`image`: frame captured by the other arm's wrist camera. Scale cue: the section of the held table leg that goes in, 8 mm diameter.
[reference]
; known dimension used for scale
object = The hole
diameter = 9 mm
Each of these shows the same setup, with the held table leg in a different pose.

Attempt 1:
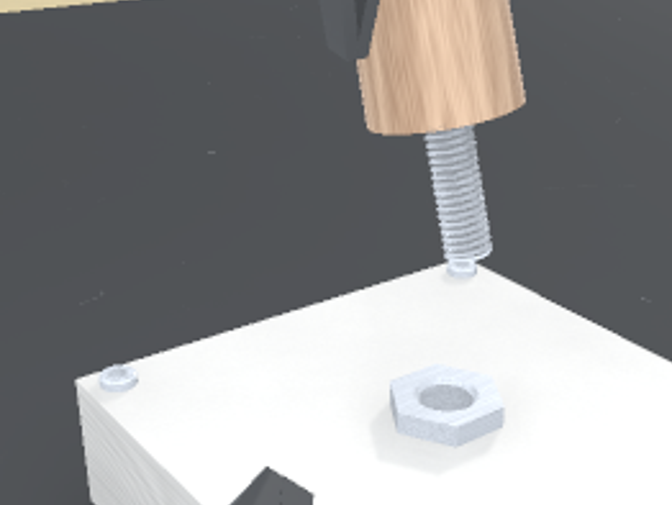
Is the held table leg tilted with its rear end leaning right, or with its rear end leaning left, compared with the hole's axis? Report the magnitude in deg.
left, 12°
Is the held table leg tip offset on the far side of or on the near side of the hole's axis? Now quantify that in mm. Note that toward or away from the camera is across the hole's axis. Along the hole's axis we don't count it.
far side, 5.5 mm
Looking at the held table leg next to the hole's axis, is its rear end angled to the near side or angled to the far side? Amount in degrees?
far side, 5°
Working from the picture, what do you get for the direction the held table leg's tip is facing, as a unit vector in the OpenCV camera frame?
[0.17, 0.92, 0.35]

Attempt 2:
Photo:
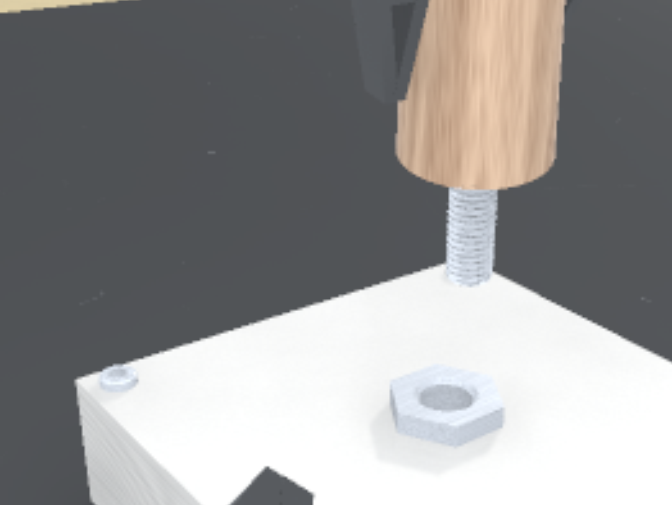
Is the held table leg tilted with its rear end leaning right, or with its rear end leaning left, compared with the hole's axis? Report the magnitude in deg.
0°
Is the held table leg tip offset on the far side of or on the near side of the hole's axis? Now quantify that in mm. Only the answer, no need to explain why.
far side, 11.1 mm
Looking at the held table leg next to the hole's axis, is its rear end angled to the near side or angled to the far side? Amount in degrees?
near side, 9°
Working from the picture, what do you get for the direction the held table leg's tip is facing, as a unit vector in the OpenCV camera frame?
[-0.01, 0.81, 0.58]

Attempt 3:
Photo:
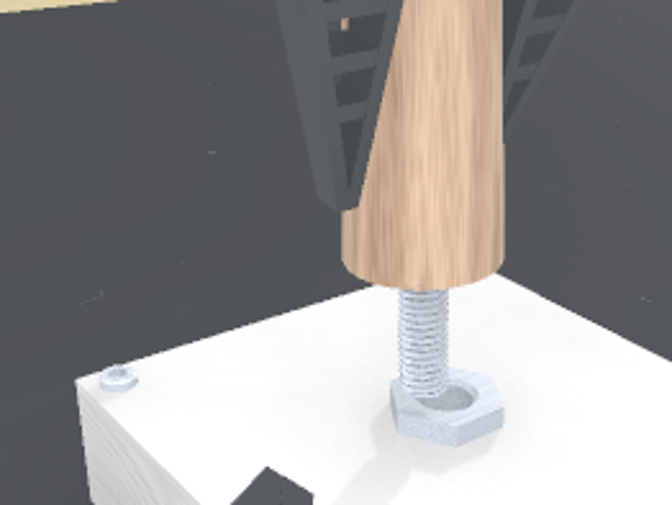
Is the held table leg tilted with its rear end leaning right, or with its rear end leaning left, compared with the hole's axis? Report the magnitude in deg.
left, 2°
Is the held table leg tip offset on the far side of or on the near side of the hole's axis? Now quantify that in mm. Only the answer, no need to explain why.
near side, 2.9 mm
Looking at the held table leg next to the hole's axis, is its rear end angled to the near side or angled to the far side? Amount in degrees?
0°
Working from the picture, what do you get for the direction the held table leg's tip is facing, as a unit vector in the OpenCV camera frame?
[0.01, 0.90, 0.44]

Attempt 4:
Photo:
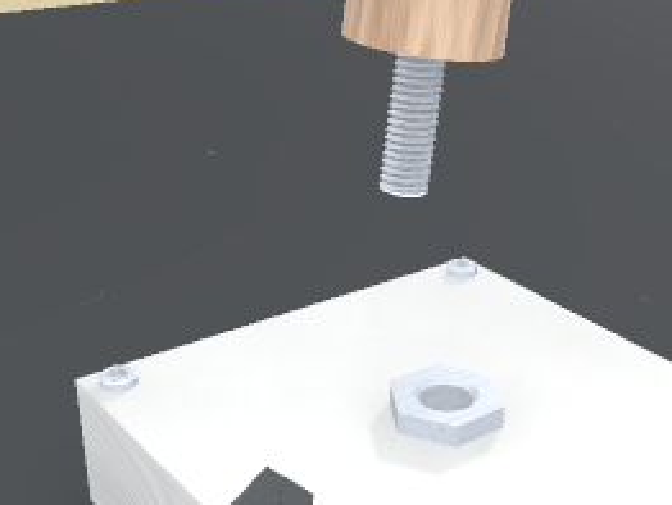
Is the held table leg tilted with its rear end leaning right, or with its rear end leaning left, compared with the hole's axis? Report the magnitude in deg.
right, 6°
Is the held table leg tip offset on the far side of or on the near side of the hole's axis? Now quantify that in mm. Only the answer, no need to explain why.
far side, 7.3 mm
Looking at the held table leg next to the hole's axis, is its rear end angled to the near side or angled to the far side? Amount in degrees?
far side, 4°
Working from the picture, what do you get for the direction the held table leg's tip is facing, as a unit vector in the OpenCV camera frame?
[-0.13, 0.91, 0.39]
